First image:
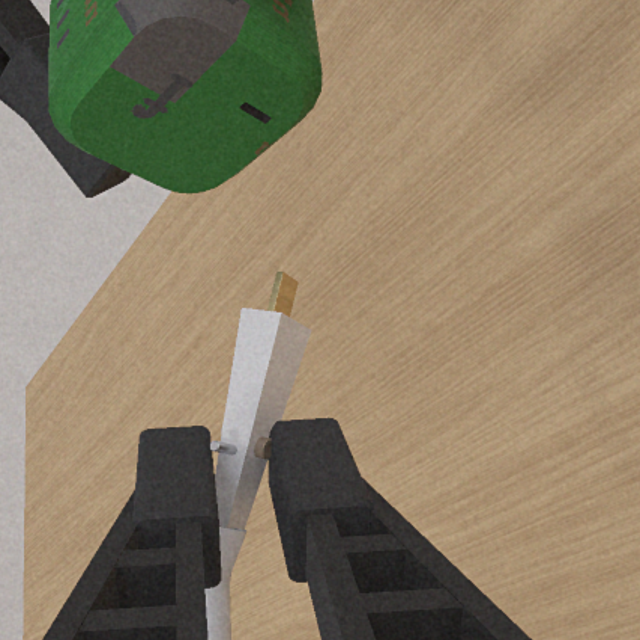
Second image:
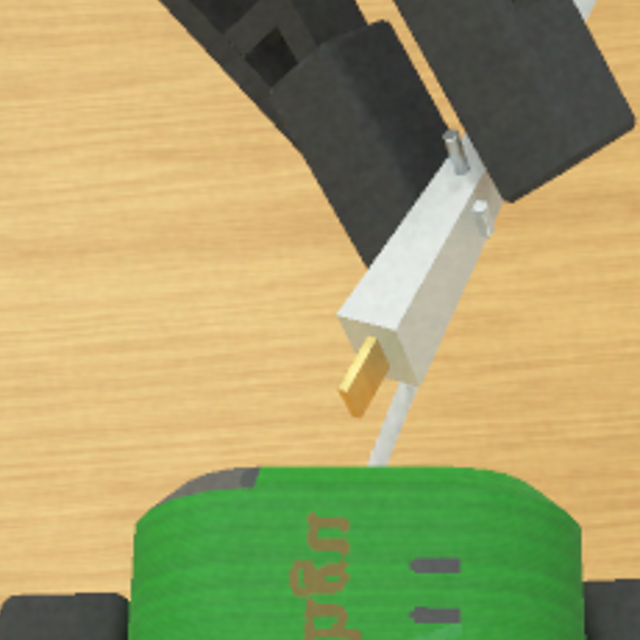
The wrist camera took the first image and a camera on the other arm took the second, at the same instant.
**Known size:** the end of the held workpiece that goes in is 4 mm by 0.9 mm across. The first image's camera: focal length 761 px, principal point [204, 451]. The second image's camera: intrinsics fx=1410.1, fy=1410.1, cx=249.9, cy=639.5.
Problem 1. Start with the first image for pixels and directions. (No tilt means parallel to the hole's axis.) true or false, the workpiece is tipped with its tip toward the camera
true

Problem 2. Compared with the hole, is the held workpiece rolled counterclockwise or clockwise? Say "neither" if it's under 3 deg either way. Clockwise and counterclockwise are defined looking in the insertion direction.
clockwise

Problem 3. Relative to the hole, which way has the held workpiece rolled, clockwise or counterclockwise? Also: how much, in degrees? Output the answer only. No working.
18.2 deg clockwise

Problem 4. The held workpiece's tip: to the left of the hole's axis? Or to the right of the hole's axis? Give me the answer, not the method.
right

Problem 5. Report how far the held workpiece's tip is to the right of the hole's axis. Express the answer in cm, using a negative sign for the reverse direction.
0.17

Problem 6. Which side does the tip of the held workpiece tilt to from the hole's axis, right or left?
right

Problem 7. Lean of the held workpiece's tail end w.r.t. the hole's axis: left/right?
left

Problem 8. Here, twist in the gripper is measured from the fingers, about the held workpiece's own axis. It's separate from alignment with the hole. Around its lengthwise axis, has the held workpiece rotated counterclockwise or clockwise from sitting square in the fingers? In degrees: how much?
35.0 deg counterclockwise

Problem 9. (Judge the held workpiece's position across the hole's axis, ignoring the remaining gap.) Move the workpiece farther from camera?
No

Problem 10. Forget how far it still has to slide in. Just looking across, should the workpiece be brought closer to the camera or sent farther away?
closer
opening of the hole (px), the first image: [255, 113]
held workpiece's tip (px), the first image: [287, 276]
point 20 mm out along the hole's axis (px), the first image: [271, 265]
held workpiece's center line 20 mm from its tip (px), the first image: [246, 443]
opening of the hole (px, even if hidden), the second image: [281, 566]
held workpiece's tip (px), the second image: [349, 404]
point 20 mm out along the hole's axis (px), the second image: [288, 313]
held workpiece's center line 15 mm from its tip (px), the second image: [435, 252]
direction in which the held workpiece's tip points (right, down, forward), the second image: [-0.48, 0.85, -0.22]
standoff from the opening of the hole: 1.64 cm
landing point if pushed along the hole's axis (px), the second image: [346, 602]
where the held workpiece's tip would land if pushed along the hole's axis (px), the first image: [275, 161]
